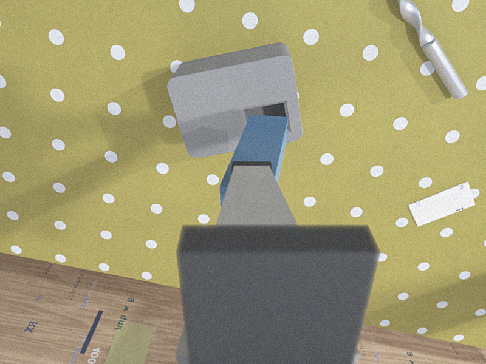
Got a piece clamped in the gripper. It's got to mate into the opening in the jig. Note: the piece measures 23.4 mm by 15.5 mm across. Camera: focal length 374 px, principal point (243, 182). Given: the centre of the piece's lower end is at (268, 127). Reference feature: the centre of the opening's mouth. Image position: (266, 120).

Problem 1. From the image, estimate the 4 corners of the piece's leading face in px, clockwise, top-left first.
(250, 114), (288, 117), (286, 139), (250, 136)

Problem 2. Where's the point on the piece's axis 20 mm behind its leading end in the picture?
(264, 141)

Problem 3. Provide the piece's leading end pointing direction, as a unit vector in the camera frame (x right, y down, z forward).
[0.18, -0.54, 0.82]

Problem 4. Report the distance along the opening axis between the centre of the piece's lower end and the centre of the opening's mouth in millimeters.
21.5 mm

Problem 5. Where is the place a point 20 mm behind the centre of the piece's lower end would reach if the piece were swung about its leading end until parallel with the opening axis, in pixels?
(269, 140)

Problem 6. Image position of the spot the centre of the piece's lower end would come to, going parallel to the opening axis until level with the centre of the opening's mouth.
(268, 114)

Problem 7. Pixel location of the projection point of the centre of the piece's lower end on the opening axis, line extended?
(266, 133)

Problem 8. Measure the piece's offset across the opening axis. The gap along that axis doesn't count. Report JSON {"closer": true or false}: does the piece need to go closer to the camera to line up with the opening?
{"closer": false}

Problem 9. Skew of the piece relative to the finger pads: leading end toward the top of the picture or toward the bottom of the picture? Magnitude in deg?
2° up

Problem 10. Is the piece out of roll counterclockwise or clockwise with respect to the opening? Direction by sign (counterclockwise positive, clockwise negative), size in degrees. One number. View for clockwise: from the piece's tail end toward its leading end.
-12

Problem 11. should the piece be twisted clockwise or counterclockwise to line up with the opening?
counterclockwise

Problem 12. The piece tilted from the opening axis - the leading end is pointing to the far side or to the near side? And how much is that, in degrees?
1° to the near side

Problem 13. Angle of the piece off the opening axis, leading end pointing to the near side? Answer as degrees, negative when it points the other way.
1

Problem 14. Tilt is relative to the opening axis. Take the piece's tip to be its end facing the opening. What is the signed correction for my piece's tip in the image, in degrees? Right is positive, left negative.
-9°

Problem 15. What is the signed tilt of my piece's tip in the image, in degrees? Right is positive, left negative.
9°
